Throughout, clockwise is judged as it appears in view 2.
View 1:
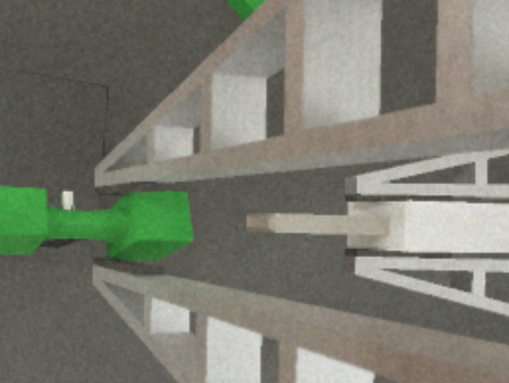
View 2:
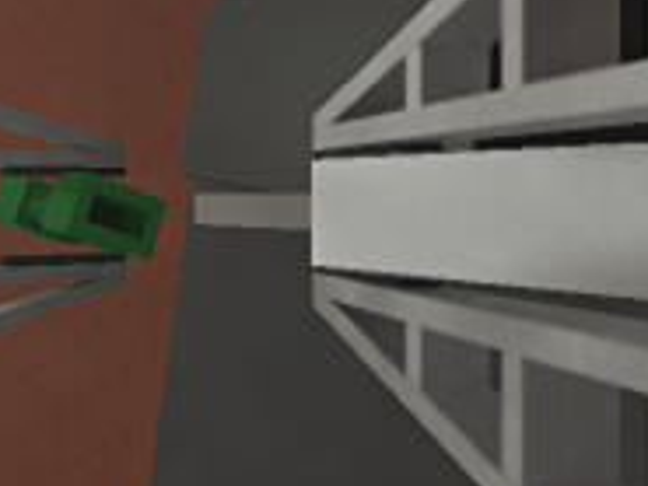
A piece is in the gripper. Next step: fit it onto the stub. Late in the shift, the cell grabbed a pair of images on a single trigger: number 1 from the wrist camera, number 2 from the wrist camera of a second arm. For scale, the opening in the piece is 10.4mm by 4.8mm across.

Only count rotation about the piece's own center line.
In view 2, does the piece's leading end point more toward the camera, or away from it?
toward
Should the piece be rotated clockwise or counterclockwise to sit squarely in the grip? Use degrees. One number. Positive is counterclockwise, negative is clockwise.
19
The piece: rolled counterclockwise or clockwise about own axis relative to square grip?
clockwise
